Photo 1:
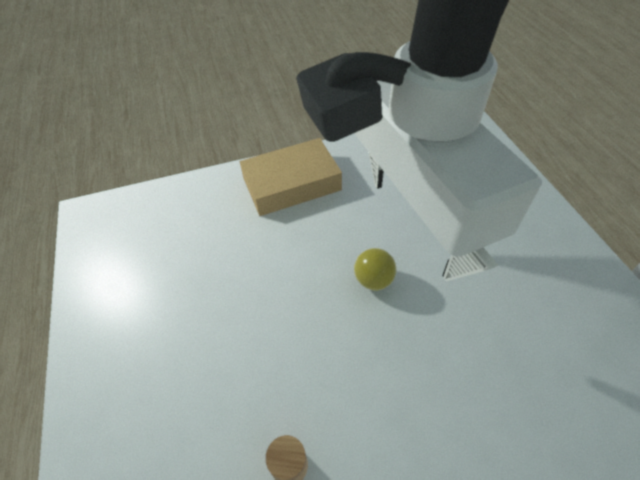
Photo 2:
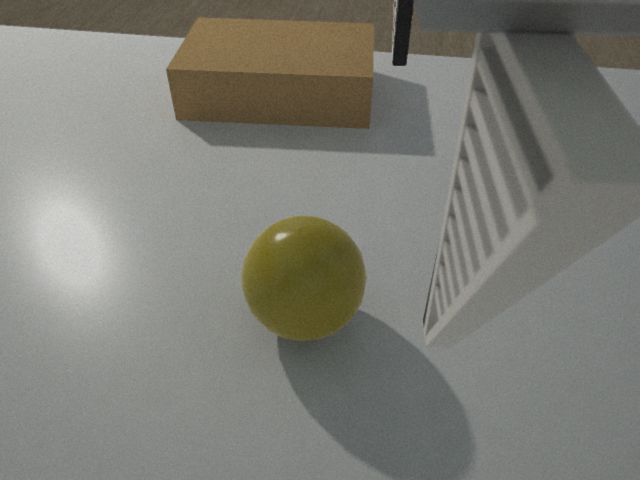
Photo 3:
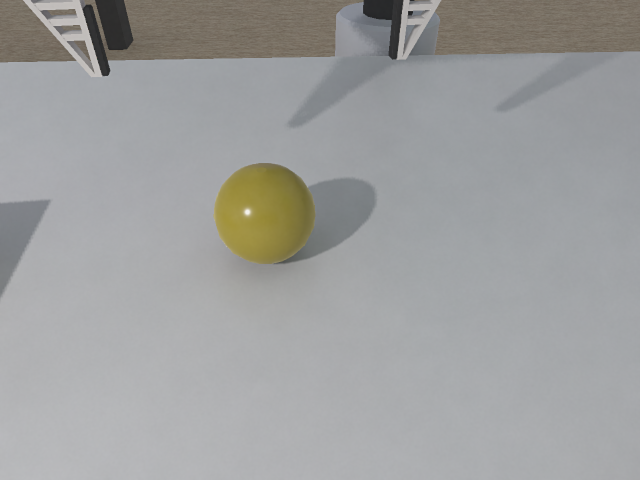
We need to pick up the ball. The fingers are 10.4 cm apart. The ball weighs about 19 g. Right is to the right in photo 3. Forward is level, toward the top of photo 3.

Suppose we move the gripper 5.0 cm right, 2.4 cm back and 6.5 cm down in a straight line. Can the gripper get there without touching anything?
No.
